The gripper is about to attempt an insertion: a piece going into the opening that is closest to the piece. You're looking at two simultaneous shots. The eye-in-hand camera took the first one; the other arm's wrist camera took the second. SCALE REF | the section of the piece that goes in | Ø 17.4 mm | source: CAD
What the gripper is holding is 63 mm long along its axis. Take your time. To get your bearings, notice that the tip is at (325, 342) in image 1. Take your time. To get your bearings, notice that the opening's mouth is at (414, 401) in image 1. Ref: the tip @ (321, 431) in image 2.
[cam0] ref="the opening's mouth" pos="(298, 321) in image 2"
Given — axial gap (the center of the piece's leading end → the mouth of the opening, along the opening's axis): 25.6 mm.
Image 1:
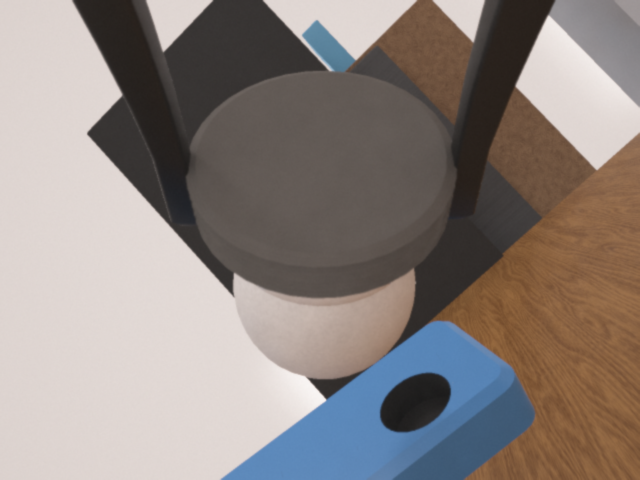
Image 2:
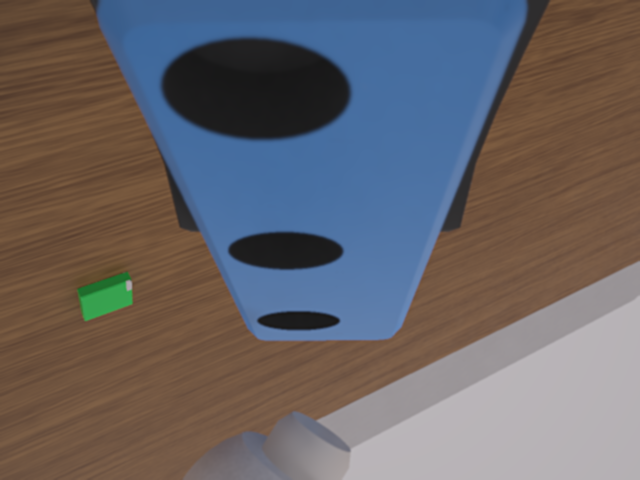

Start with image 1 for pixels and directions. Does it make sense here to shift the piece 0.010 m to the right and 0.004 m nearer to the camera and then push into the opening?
Not yet. Swing the piece's back end 17 deg to the left and 33 deg further from the camera, pivoting on its tip. Then make that move, and push it straight in.
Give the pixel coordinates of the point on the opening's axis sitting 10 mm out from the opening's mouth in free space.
(396, 373)
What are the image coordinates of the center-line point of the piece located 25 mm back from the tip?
(324, 282)
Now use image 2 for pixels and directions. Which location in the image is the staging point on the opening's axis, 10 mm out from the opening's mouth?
(298, 364)
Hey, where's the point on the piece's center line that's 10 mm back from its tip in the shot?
(295, 472)
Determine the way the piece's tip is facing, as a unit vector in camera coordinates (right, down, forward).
[0.54, -0.84, 0.05]
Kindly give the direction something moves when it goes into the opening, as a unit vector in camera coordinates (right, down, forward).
[-0.01, -0.94, 0.35]
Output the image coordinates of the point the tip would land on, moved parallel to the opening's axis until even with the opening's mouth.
(320, 310)
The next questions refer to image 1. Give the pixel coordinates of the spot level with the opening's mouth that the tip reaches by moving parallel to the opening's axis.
(374, 414)
